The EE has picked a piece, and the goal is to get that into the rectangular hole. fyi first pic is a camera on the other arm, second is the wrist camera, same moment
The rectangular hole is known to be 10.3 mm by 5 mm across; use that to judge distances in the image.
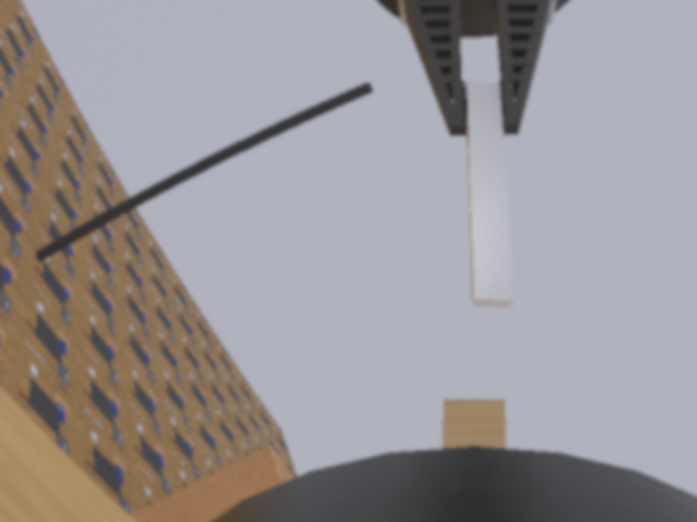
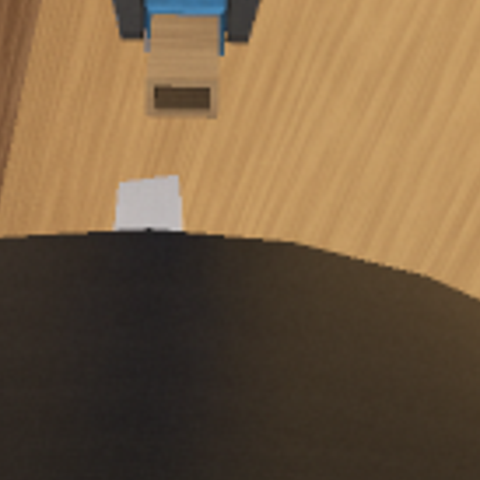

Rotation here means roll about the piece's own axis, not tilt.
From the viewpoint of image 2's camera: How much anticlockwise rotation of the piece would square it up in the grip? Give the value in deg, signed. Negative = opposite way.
-9
